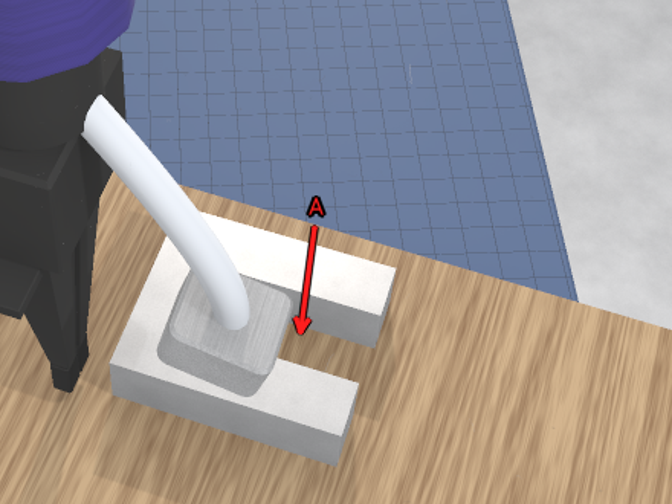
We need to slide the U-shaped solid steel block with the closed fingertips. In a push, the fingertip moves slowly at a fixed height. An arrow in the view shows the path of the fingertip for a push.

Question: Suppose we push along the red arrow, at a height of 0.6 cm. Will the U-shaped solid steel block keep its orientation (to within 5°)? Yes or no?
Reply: No
